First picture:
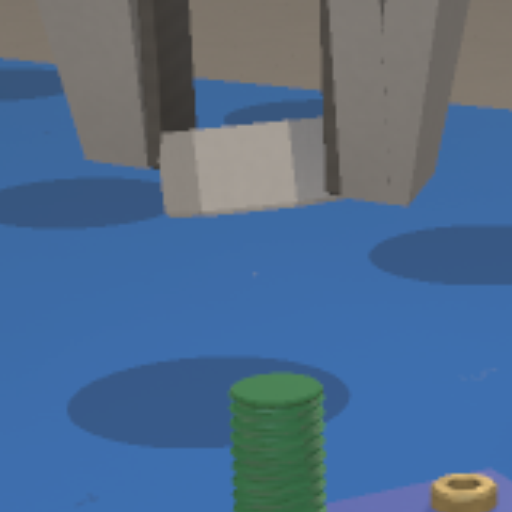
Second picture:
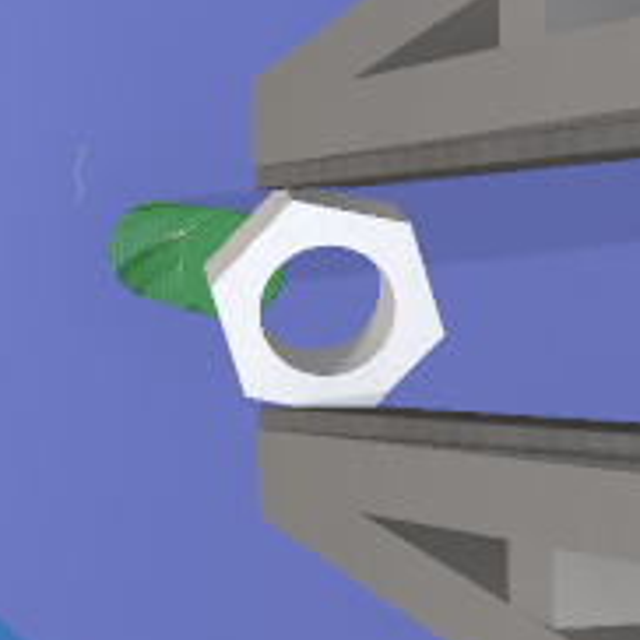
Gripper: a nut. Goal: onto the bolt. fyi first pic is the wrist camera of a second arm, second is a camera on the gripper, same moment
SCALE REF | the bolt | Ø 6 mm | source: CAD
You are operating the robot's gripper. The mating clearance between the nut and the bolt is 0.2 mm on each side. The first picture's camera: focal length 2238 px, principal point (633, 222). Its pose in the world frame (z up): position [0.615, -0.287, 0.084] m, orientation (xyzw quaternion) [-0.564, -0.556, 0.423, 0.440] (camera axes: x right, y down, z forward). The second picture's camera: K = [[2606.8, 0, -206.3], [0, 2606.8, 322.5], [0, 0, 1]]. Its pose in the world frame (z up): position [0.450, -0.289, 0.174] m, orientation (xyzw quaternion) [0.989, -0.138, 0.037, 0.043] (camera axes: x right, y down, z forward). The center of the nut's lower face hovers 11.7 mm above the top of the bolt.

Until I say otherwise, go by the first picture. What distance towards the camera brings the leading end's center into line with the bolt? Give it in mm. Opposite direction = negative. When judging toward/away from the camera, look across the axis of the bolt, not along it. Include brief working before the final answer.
The first picture: leading end at (257, 208), bolt at (276, 387)
The second picture: leading end at (314, 287), bolt at (233, 266)
Let g be the gap along the axis, d the offset away from the first picture's camera, and s the offset to the right in the first picture
s ≈ -0.8 mm
In the first picture it looks 10.8 mm out along the axis: 0.95 g + 0.32 d = 10.8
In the second picture it looks 4.1 mm out along the axis: 0.25 g - 0.78 d - 0.57 s = 4.1
Solving: g = 11.7 mm, d = -0.9 mm
Final answer: -0.9

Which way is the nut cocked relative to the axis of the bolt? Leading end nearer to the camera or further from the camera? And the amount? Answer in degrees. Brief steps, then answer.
If it were straight, the nut would be seen about 76° from end-on
It's seen about 88° from end-on
Its rear end leans 88 - 76 = 12° further from the camera, so its leading end points nearer to the camera
Final answer: nearer, 12°

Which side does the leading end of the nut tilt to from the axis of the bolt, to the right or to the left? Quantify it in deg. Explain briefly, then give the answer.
Leading end at (257, 208)
10 mm back along its center line: (239, 43)
If it were straight, that would be at (252, 45)
The difference has a component of 13.2 px to the left
At about 16.93 px/mm, that's 13.2 / 16.93 = 0.8 mm
Its rear end leans asin(0.8 / 10) = 5° that way, so its leading end points to the right
Final answer: right, 5°

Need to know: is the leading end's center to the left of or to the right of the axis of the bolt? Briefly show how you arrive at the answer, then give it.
Leading end at (257, 208), bolt at (276, 387)
Gap along the axis ≈ 11.7 mm
Pushed straight on, it lands at (263, 391)
Its miss has a component of 13.1 px to the left
Scale that way ≈ 16.3 px/mm
Offset = 13.1 / 16.3 = 0.8 mm
Final answer: left
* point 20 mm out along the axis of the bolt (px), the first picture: (266, 71)
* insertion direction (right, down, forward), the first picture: [-0.01, 0.97, 0.25]
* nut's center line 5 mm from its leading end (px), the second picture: (327, 310)
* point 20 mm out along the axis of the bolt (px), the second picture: (343, 289)
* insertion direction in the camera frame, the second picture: [-0.08, -0.07, 0.99]
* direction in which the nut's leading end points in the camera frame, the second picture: [0.08, -0.23, 0.97]
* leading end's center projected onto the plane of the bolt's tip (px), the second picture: (252, 273)

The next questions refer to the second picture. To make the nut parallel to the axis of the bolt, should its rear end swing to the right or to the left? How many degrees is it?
right, 9°

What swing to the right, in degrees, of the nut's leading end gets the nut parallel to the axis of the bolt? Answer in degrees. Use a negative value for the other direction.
-9
